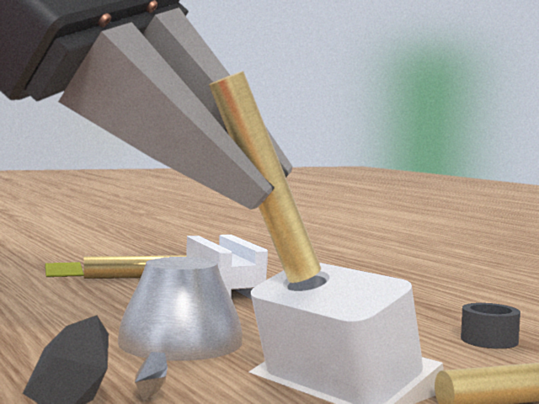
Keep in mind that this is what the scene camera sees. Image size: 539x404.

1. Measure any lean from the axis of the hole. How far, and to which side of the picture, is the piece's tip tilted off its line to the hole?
11° to the right
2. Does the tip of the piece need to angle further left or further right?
Further left
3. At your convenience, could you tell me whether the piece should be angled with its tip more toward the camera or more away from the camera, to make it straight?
Away
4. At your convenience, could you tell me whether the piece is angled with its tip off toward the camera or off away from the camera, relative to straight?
Toward
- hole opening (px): [306, 280]
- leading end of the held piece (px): [304, 274]
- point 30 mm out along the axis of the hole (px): [292, 205]
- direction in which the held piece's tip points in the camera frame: [0.36, 0.91, 0.21]
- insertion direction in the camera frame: [0.18, 0.94, 0.30]
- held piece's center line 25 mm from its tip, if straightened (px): [292, 211]
